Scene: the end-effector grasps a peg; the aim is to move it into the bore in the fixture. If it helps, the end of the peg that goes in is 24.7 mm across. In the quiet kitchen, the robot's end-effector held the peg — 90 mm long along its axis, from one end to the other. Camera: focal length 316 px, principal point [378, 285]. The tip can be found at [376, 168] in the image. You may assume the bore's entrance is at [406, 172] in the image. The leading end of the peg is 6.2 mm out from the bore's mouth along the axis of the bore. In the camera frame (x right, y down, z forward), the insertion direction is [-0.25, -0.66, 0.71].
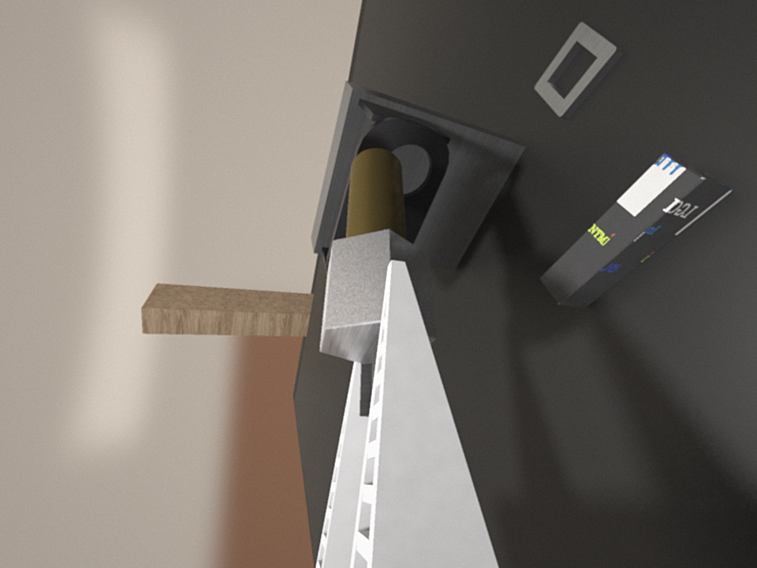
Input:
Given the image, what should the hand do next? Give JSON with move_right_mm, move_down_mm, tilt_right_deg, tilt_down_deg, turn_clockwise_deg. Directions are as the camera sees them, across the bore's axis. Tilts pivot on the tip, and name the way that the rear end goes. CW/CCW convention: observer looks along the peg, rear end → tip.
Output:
{"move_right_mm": 17.7, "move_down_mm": 6.2, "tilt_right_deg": 14, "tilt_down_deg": -16, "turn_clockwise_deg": 0}
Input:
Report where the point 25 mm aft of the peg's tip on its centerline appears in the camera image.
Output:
[376, 206]
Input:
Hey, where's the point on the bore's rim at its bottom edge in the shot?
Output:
[405, 197]
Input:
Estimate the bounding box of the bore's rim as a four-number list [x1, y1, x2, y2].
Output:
[380, 144, 431, 197]
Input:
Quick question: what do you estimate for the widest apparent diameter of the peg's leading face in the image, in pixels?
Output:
44 px
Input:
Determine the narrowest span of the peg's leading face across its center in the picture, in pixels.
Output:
37 px
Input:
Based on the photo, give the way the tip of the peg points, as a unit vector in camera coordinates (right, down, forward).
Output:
[0.00, -0.85, 0.52]
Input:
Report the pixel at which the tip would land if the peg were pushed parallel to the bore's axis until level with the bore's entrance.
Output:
[373, 163]
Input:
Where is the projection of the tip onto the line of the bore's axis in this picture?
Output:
[410, 177]
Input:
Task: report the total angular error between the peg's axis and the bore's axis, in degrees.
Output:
21.2 degrees
